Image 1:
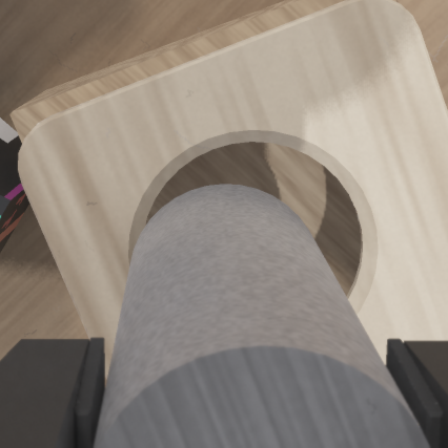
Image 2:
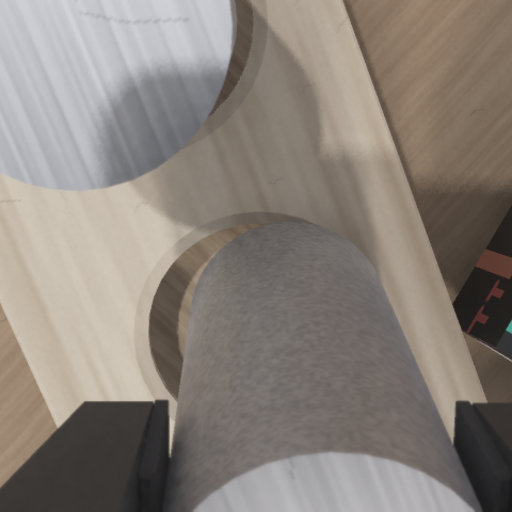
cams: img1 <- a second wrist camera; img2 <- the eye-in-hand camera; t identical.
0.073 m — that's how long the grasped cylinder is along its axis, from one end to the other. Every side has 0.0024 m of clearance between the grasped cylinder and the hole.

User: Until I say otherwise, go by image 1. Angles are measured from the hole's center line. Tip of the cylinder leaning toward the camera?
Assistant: No
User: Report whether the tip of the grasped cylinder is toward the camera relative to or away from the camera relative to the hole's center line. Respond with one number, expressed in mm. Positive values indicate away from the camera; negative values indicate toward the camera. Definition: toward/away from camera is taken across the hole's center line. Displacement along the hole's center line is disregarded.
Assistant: 2.5
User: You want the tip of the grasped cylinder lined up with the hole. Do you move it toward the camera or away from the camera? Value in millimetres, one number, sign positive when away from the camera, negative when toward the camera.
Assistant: -2.5
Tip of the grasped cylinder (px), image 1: x=225, y=278
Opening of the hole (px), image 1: x=253, y=253
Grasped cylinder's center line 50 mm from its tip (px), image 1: x=245, y=406
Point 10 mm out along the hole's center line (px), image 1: x=258, y=272
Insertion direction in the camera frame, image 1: [0.00, -0.22, 0.98]
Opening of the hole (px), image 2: x=259, y=335
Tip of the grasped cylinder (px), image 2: x=288, y=317
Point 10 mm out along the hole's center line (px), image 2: x=260, y=357
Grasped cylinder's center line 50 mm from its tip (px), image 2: x=311, y=479
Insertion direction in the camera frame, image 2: [0.00, -0.22, 0.98]
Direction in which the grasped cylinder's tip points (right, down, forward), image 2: [0.00, -0.26, 0.96]
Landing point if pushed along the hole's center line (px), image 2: x=288, y=313
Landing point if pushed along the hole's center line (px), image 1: x=224, y=274
